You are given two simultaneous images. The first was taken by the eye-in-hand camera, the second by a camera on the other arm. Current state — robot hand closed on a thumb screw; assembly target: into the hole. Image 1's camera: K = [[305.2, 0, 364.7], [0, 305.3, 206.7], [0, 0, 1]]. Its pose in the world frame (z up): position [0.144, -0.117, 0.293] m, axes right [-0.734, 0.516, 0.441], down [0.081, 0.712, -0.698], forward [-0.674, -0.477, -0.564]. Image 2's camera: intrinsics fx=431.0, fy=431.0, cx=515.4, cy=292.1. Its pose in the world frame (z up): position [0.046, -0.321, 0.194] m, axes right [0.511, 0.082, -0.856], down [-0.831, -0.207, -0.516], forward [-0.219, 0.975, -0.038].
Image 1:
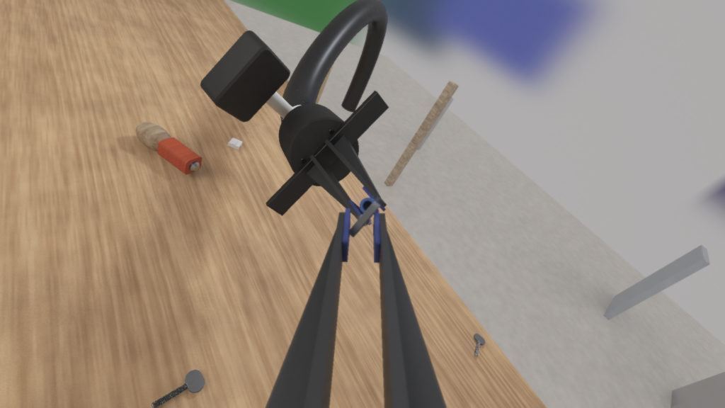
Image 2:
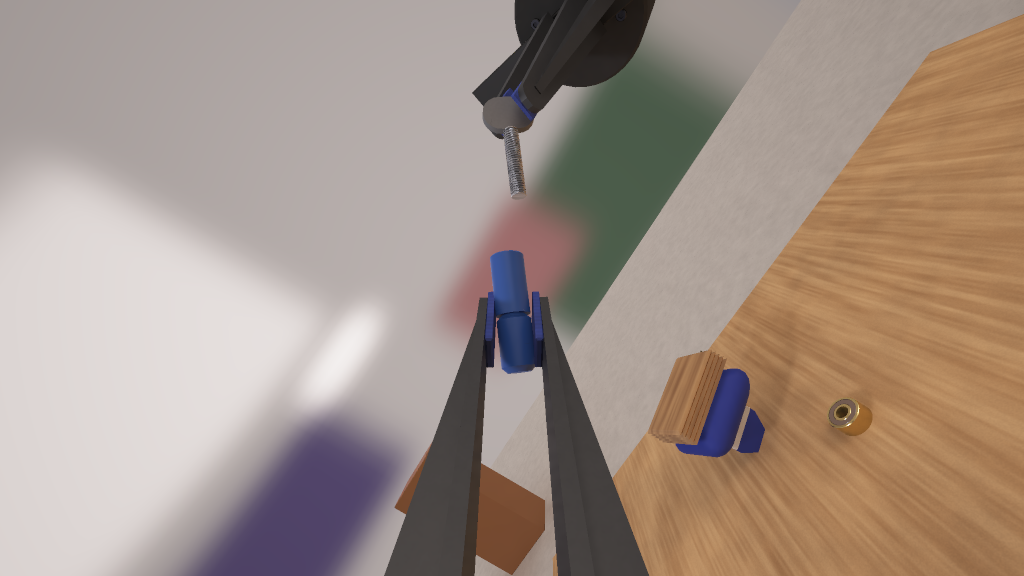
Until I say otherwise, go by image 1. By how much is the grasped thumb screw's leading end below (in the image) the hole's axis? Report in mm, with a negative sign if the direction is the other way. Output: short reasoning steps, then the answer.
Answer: Tip at (366, 220), hole at (367, 205)
Gap along the axis ≈ 20.6 mm
Pushed straight in, it lands at (367, 220)
Its miss has a component of 14.8 px down in the image
Scale that way ≈ 1.77 px/mm
Offset = 14.8 / 1.77 = 8.4 mm
Answer: +8.4
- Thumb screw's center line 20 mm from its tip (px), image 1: (364, 219)
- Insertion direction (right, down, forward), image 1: [0.03, 0.05, 1.00]
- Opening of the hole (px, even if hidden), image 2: (506, 255)
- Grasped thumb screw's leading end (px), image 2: (518, 196)
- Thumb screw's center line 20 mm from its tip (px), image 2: (511, 139)
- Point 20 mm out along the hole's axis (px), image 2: (499, 191)
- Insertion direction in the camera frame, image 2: [0.11, 0.97, -0.23]
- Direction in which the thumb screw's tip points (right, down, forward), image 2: [0.11, 0.97, -0.23]
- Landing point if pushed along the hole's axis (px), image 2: (526, 259)
